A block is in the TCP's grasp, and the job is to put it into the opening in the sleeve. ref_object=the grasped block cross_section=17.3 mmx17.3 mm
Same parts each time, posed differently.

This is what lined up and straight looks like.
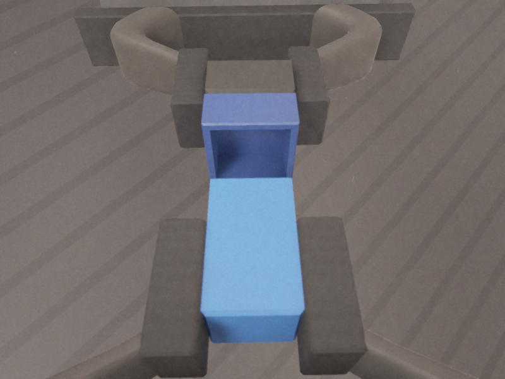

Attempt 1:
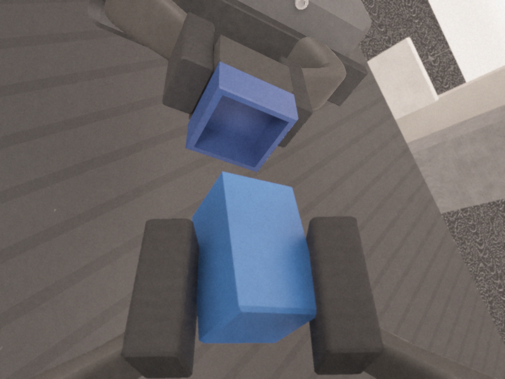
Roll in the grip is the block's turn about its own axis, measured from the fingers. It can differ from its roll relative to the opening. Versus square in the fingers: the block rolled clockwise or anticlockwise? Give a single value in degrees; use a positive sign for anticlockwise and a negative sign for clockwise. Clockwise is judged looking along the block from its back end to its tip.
-28

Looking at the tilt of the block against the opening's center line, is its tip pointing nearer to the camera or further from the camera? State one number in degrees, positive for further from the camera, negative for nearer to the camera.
-3
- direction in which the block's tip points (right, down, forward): [-0.15, -0.78, 0.60]

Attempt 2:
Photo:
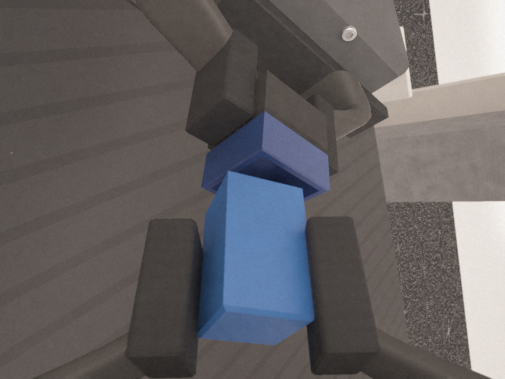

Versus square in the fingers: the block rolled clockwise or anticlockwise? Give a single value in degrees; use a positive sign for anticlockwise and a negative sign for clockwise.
-22

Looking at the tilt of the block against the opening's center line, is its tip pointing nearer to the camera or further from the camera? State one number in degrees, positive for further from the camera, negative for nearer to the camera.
5
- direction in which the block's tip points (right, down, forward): [-0.02, -0.79, 0.61]

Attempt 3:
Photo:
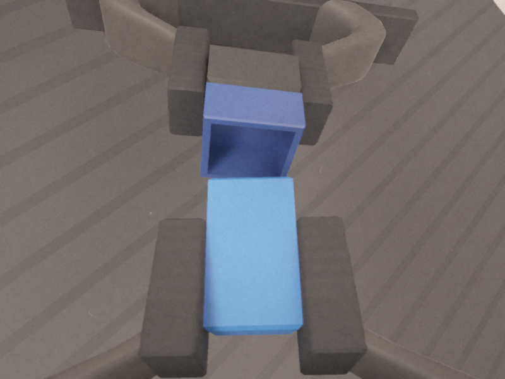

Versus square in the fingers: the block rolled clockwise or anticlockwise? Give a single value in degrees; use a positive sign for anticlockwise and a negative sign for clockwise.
0

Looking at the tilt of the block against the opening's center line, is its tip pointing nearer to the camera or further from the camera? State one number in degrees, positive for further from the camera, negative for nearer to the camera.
-10
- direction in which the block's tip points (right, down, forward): [-0.02, -0.91, 0.41]

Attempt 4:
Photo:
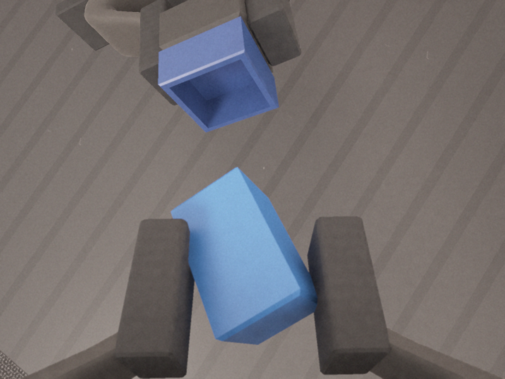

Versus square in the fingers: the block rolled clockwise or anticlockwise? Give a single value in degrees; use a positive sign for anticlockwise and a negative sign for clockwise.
26

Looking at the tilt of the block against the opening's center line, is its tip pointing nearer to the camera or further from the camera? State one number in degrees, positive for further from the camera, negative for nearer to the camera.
10
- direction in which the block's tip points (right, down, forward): [-0.40, -0.75, 0.53]

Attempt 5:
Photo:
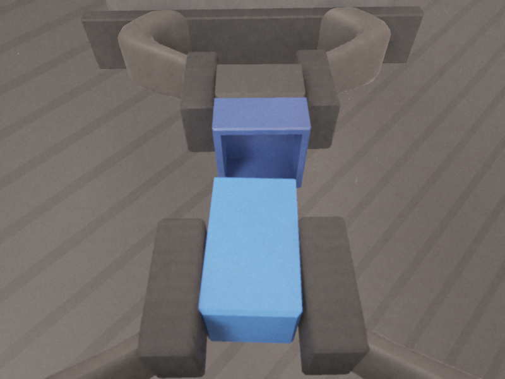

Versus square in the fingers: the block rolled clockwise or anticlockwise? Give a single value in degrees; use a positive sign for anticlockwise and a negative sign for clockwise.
0

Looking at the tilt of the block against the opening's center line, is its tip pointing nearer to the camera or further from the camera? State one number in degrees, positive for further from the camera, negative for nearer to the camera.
0
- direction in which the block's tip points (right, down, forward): [0.03, -0.79, 0.61]
